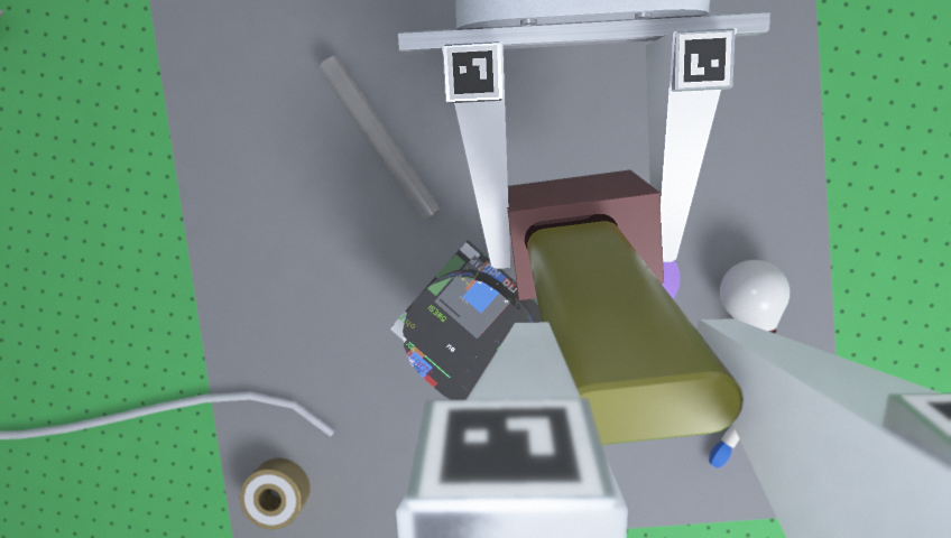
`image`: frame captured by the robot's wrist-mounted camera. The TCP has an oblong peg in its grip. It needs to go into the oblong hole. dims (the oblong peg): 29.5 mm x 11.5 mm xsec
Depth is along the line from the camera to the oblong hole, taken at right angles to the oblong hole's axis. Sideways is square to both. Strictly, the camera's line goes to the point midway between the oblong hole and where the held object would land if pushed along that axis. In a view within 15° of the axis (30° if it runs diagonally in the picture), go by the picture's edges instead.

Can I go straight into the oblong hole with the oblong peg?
Yes. It's lined up and straight, so slide it straight in.
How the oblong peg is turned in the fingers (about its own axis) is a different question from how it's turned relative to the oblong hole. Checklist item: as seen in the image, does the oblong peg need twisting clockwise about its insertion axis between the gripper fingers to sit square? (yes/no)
Yes
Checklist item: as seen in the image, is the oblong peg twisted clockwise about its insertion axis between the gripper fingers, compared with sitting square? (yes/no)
No
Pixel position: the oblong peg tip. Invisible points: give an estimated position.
[574, 242]
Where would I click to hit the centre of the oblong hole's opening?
[571, 236]
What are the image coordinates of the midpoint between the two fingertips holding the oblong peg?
[622, 334]
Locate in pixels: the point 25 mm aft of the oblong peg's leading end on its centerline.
[585, 266]
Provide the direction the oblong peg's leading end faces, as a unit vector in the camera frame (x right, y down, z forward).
[0.02, -0.31, 0.95]
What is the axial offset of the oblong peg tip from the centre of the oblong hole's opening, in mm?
7.1
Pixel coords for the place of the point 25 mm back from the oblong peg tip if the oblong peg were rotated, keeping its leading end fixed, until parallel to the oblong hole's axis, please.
[585, 266]
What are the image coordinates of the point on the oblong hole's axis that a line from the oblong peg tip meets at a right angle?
[574, 242]
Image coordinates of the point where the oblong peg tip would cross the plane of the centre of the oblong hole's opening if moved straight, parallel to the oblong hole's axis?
[571, 236]
